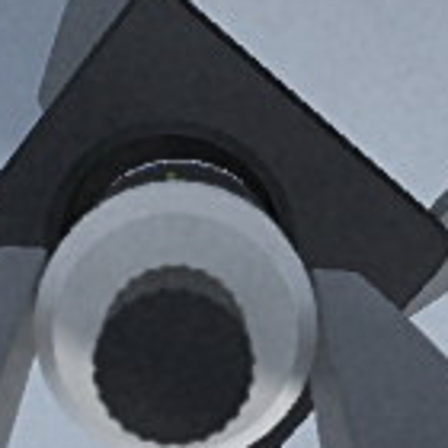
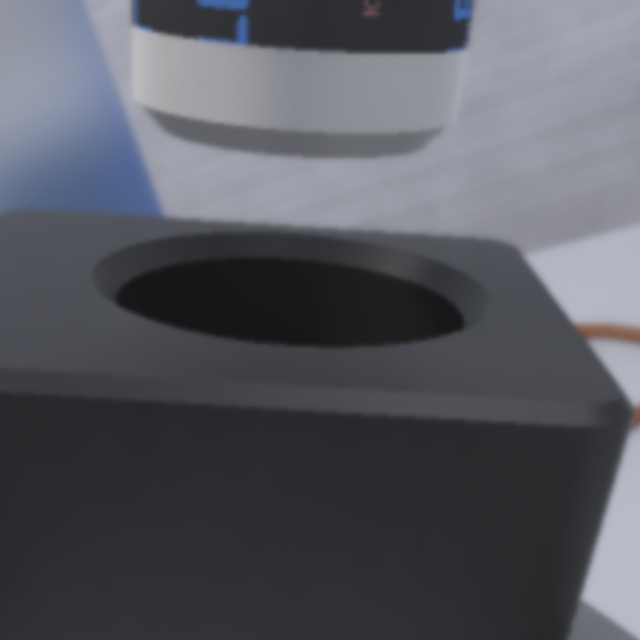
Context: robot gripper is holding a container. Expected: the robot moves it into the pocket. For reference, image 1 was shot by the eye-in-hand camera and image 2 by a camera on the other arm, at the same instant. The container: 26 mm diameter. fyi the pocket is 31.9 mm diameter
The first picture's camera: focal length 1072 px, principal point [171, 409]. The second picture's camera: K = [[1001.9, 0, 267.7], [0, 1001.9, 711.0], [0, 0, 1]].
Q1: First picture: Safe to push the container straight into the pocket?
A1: Yes. It's lined up and straight, so push it straight in.
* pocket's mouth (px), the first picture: [169, 251]
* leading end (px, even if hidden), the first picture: [178, 260]
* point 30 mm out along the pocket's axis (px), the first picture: [164, 288]
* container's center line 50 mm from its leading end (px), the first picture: [174, 348]
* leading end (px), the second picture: [293, 132]
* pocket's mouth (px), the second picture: [292, 281]
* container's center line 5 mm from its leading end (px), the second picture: [298, 60]
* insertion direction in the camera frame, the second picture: [-0.06, 0.78, 0.62]
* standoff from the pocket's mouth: 11.9 mm
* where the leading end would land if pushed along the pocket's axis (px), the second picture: [283, 284]
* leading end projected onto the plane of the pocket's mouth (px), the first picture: [179, 248]
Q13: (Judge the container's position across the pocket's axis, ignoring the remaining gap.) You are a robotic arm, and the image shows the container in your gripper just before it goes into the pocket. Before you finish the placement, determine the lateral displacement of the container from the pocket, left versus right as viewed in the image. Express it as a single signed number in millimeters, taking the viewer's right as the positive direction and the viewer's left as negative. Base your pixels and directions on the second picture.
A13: -0.7 mm
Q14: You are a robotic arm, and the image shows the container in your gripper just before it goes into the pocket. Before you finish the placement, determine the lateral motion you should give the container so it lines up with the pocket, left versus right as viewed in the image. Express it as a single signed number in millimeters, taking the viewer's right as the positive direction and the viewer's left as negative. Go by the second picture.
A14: +0.7 mm
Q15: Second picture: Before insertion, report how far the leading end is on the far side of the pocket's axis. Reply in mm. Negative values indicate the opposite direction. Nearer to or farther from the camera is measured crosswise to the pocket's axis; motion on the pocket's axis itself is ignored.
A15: -1.3
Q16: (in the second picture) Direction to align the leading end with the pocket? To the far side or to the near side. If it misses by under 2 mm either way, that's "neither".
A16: neither
